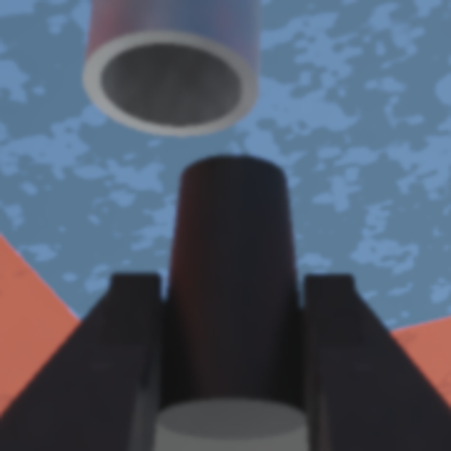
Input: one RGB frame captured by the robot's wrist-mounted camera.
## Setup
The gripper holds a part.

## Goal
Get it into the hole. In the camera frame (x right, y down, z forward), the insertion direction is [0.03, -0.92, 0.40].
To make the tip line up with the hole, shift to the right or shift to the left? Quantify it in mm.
8 mm left
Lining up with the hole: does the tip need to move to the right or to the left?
left
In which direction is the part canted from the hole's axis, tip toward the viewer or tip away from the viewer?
toward
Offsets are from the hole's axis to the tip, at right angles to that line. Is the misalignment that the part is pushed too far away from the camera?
Yes
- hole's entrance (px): (171, 87)
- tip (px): (233, 181)
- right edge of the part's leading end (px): (287, 183)
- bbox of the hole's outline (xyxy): [100, 42, 242, 127]
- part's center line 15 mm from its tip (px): (232, 299)
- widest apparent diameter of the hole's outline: 143 px
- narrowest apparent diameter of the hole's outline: 83 px
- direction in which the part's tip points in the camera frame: [0.00, -0.93, 0.37]
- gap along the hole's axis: 7 mm
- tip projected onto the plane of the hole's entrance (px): (235, 133)
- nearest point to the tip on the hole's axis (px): (167, 137)
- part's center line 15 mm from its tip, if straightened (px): (228, 298)
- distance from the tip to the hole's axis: 11 mm
